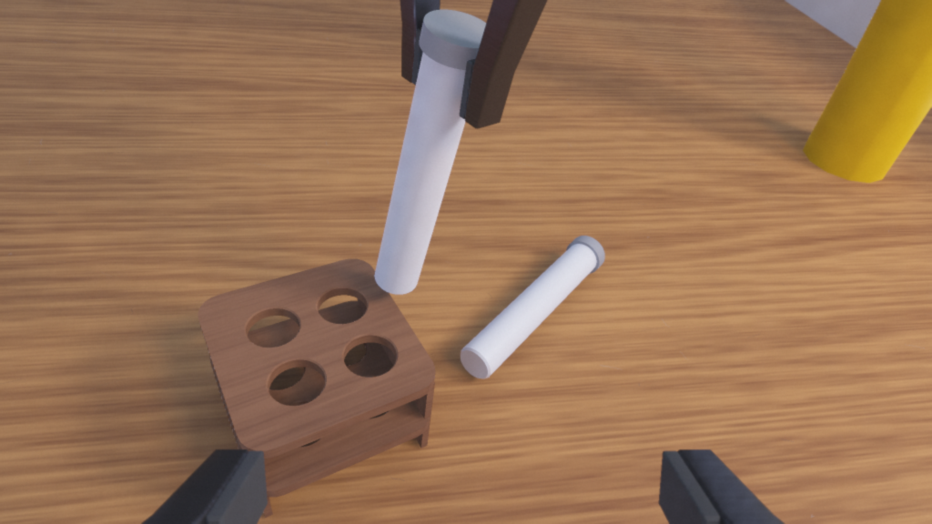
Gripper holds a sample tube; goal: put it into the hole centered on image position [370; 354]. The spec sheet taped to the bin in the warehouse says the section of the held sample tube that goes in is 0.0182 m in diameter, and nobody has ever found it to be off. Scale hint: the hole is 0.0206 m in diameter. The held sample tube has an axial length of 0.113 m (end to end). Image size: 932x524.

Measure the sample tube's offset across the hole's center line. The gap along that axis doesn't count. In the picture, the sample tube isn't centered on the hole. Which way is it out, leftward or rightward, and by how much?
Rightward, 10 mm
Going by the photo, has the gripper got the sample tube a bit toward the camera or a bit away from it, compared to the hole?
A bit away from the camera, 33 mm.
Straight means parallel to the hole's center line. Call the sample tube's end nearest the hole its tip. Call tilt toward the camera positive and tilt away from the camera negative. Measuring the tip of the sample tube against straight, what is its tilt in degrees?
-5°
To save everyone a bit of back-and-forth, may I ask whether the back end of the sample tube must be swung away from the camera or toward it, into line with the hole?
Away
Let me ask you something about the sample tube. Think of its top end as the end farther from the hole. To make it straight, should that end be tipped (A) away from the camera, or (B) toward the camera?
A
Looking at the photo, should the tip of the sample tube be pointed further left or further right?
It should be pointed further right.
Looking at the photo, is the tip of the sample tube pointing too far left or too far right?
It's pointing too far left.
